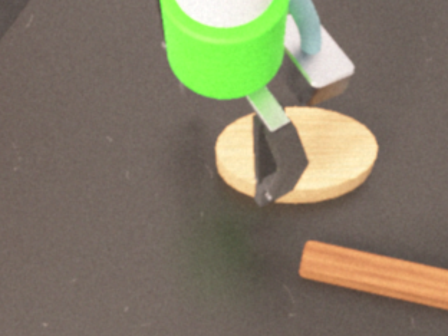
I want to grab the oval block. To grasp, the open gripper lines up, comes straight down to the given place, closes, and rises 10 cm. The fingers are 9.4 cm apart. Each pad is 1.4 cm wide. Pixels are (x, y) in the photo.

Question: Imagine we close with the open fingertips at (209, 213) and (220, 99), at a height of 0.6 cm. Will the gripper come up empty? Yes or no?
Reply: Yes
